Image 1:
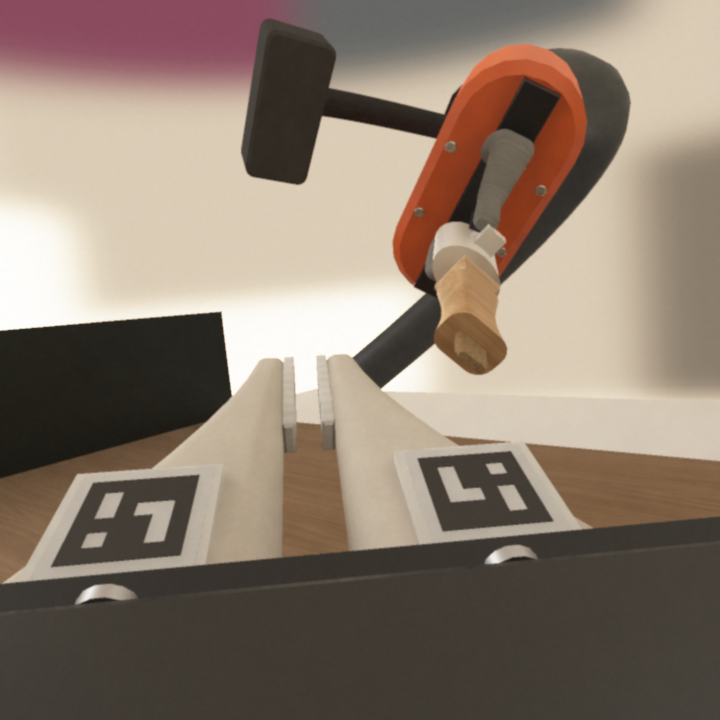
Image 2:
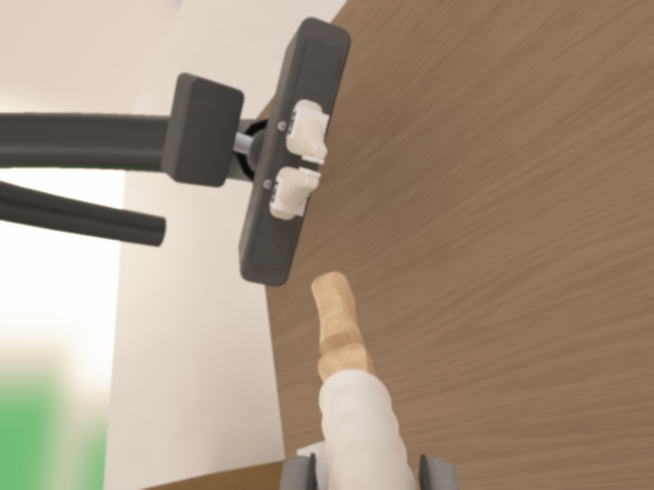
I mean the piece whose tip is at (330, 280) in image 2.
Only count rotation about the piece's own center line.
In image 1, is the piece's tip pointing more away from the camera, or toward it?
Toward
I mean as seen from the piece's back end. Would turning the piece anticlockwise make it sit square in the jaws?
No
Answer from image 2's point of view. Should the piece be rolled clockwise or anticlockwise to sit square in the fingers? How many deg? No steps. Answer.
17° clockwise
